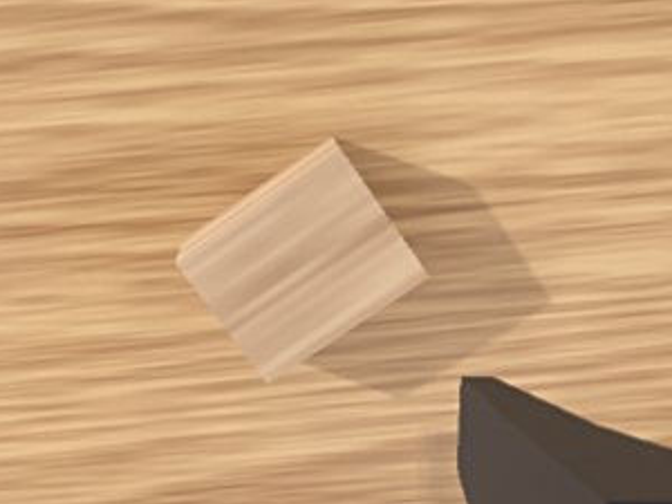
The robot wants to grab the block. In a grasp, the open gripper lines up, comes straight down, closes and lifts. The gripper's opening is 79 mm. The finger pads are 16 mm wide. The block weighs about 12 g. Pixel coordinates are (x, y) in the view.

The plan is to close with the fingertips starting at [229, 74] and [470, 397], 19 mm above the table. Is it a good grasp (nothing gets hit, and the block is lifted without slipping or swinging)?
No
